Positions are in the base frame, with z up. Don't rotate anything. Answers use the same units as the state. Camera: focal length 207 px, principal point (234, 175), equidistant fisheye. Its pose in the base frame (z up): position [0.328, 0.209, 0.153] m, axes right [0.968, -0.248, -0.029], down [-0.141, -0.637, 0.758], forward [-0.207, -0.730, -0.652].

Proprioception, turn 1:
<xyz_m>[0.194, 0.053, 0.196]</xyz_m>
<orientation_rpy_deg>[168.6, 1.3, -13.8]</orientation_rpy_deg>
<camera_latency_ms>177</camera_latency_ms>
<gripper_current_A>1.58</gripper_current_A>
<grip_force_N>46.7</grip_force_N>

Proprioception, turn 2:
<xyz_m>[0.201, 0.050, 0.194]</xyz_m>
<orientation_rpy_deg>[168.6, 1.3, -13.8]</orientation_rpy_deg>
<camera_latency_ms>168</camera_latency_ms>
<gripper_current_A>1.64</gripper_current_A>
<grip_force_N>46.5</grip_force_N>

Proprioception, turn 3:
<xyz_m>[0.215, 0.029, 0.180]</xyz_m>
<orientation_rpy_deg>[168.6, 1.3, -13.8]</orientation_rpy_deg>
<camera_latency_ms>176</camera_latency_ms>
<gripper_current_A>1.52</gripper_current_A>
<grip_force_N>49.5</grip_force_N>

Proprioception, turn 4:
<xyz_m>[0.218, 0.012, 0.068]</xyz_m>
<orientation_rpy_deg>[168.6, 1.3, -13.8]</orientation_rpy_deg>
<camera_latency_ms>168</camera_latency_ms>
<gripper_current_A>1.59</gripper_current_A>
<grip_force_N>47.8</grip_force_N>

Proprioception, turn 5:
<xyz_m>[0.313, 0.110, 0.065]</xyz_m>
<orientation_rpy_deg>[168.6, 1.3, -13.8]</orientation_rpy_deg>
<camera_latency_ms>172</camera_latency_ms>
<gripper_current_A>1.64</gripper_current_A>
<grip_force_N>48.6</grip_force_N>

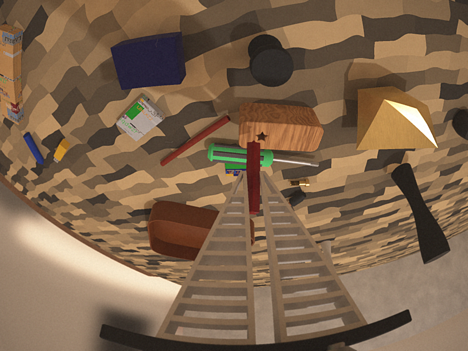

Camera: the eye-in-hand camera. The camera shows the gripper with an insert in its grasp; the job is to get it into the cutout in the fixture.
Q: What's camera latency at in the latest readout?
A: 172 ms

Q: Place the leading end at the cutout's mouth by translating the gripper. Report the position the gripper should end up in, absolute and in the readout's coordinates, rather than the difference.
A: [0.319, 0.103, 0.051]
